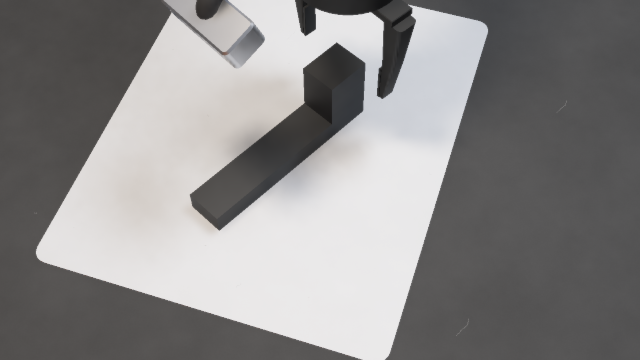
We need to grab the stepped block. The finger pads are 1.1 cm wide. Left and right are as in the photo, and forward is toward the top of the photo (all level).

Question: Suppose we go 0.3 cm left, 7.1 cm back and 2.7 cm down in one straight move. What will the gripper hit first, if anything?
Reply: The stepped block
